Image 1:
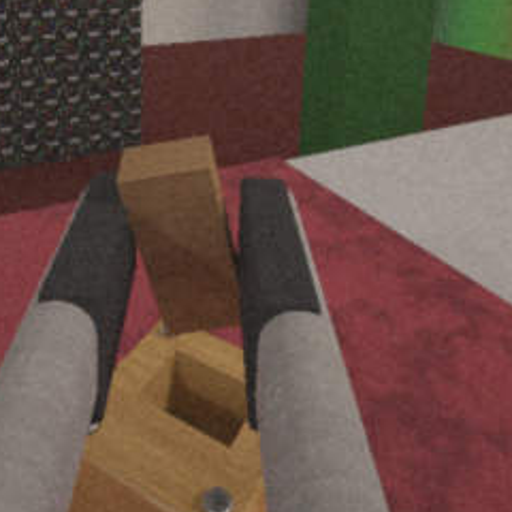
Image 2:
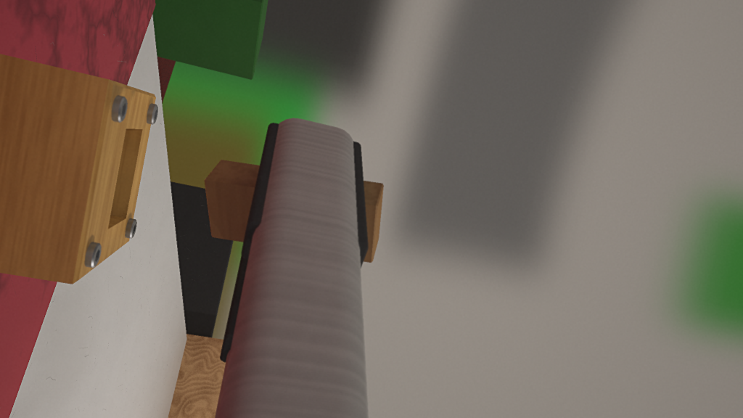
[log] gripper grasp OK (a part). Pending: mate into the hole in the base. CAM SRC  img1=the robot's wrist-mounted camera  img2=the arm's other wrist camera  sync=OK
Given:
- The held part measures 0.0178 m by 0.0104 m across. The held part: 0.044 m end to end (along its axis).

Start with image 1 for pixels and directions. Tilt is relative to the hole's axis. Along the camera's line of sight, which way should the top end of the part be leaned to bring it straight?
Away from the camera
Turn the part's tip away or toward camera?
toward
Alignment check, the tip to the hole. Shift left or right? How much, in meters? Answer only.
Left, 0.0011 m
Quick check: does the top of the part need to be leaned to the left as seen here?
No.
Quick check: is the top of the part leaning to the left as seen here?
Yes.
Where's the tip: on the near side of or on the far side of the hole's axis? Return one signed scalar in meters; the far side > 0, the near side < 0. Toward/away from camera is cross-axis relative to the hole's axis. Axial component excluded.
-0.0001
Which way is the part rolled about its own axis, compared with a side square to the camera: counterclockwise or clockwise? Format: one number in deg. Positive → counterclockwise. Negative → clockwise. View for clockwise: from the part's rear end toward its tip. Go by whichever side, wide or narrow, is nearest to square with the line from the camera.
-13
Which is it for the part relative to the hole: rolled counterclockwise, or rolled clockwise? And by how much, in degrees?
Counterclockwise, 29 degrees
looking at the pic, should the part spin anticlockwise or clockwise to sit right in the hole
clockwise
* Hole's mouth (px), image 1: [200, 393]
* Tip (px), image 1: [207, 311]
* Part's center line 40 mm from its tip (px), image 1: [167, 171]
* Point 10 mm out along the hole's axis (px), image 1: [201, 357]
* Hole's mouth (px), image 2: [126, 176]
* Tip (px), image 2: [215, 198]
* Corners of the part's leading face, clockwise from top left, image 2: [220, 159], [225, 214], [210, 236], [203, 179]
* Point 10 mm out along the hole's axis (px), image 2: [166, 184]
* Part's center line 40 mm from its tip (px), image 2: [364, 221]
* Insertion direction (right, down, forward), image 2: [-0.96, -0.20, -0.21]
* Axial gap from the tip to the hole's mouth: 0.0225 m
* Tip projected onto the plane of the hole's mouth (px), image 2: [125, 180]
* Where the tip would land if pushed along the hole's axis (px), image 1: [204, 394]
